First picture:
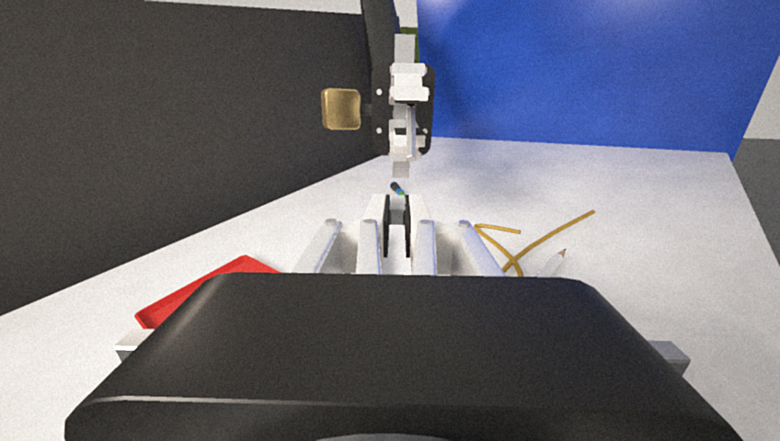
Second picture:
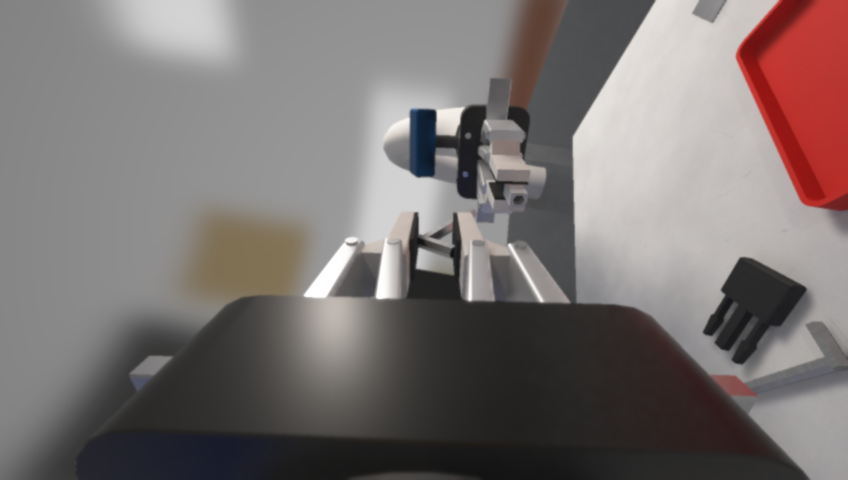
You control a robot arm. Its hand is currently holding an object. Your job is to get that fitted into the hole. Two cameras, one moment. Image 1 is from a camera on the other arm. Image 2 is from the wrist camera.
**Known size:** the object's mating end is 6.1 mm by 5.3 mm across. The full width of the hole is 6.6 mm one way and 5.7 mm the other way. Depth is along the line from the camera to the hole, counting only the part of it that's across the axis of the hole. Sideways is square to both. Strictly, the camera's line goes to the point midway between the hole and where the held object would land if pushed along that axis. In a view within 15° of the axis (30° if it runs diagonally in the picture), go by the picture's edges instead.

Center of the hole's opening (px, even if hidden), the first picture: (397, 202)
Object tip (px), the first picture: (411, 159)
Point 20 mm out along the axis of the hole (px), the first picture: (397, 191)
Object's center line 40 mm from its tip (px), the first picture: (410, 114)
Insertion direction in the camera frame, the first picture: [-0.03, 0.41, -0.91]
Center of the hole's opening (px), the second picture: (518, 200)
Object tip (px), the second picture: (472, 212)
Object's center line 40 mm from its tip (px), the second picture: (431, 237)
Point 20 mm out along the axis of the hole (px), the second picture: (526, 213)
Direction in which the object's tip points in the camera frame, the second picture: [0.60, -0.36, 0.72]
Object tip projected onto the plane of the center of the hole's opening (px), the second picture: (472, 211)
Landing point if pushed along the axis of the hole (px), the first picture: (411, 160)
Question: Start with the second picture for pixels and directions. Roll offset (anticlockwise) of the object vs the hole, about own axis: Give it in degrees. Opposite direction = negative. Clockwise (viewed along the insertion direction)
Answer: 1
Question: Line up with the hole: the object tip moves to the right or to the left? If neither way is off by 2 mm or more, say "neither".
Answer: Right
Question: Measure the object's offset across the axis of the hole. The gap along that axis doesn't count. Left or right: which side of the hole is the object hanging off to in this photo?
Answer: left
